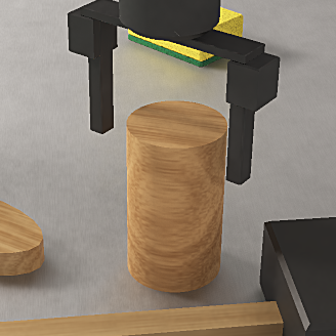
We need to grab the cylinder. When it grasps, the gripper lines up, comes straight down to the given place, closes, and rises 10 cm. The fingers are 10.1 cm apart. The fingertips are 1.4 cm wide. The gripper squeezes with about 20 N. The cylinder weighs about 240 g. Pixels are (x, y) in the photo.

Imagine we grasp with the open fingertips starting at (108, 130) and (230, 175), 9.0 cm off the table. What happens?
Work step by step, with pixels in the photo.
Way in: clear.
The fingers overlap it by 2.5 cm from their tips.
Width at the pads: 6.6 cm
Once gripped, the pads press on it head-on.
Weight: about 240 g
Center of mass: (175, 196), 0.1 cm horizontally from the middle of where it's gripped
The pads can hold that.
Answer: It's held firmly, and lifts cleanly.
